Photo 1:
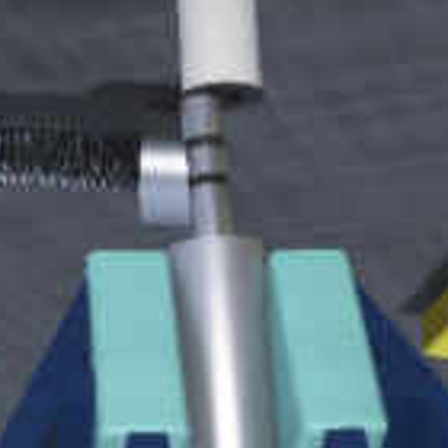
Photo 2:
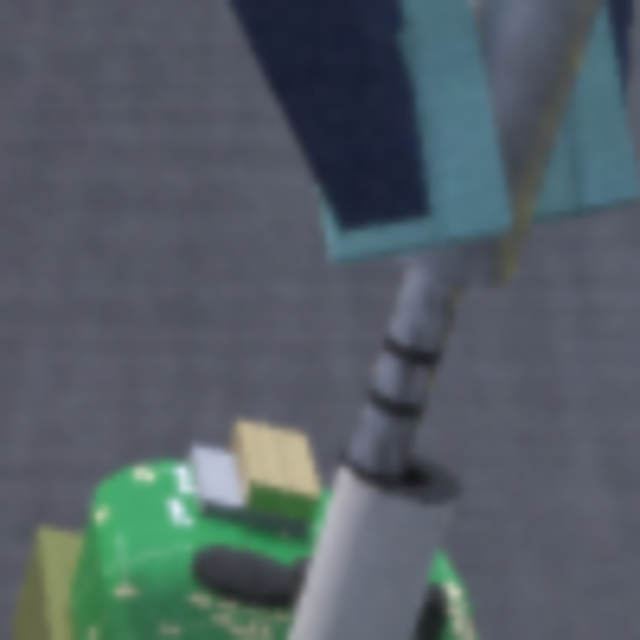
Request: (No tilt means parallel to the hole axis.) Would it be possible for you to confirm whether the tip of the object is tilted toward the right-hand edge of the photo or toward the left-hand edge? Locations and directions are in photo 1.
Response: It is tilted toward the left-hand edge.

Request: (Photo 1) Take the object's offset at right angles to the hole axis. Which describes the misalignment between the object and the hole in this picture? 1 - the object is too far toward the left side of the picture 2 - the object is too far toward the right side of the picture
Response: 1

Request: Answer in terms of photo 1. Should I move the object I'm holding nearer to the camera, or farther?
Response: I should move it farther.
